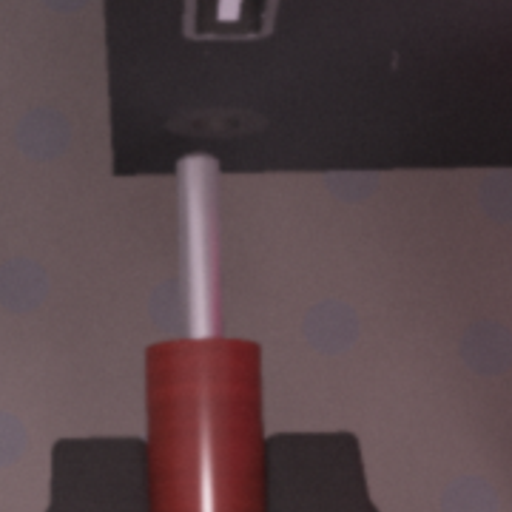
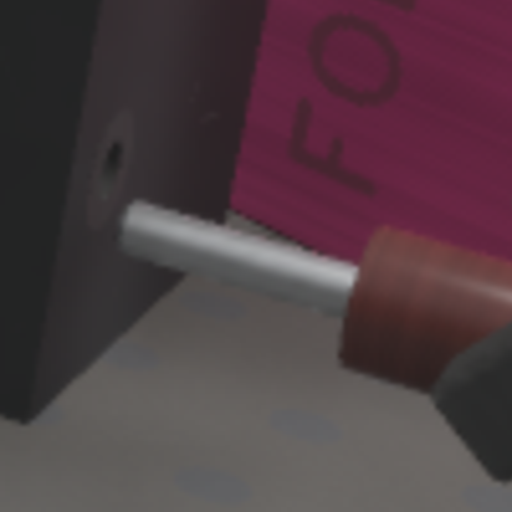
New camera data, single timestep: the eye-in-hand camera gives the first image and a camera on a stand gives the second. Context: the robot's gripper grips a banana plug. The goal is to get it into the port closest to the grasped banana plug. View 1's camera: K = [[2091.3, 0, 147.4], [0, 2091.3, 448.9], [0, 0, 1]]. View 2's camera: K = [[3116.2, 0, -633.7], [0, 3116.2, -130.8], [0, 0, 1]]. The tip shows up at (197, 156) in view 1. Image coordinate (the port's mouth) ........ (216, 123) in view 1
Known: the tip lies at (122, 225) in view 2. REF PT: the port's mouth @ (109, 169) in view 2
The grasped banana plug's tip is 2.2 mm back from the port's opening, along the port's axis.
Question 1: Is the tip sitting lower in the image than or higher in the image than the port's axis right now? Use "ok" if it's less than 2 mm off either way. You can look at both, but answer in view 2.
lower

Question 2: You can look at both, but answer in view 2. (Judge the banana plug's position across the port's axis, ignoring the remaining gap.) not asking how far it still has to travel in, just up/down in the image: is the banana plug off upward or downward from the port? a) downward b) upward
a

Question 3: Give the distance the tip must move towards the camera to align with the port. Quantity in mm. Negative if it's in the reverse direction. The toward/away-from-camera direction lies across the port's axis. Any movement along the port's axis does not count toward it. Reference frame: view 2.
-0.4

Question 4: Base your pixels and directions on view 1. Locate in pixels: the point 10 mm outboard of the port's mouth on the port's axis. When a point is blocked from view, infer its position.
(219, 230)

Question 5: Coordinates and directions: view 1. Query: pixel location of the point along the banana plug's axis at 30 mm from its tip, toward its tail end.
(206, 478)

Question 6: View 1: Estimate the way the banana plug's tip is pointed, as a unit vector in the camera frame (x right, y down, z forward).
[-0.02, -0.99, 0.13]

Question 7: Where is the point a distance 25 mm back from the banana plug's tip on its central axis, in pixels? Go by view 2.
(462, 326)

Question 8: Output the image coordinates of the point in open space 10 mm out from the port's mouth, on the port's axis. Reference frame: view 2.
(240, 207)

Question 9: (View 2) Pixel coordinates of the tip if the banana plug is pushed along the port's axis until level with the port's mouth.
(95, 216)

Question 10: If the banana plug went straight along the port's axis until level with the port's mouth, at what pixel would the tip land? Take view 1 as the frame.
(197, 133)
